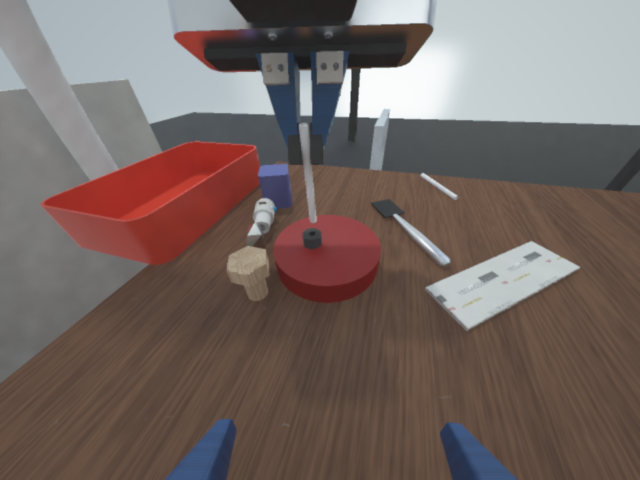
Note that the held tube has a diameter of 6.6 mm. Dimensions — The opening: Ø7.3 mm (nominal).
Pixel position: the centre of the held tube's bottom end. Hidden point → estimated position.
[313, 220]
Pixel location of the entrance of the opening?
[311, 233]
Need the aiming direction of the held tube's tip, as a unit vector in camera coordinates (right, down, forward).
[0.06, 0.73, 0.68]
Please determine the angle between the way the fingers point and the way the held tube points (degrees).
25
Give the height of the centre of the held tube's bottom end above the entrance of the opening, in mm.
10
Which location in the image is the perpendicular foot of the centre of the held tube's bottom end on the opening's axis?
[311, 224]
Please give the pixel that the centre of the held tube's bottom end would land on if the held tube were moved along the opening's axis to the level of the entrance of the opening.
[313, 229]
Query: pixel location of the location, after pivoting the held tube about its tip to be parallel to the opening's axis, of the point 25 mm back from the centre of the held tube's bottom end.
[311, 198]
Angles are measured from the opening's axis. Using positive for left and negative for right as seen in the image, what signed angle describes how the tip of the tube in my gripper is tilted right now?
-2°
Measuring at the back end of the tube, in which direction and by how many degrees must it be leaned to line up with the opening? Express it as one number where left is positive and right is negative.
-2°
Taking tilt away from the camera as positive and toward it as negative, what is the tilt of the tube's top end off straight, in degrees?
-4°
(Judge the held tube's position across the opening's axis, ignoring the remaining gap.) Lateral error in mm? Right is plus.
2 mm
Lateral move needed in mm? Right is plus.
-2 mm
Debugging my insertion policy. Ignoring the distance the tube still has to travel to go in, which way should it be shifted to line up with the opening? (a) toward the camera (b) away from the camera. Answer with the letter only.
a
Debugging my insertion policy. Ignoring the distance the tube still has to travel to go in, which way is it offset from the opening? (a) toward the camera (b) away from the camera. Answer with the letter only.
b
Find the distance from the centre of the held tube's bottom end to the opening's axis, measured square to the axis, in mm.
7
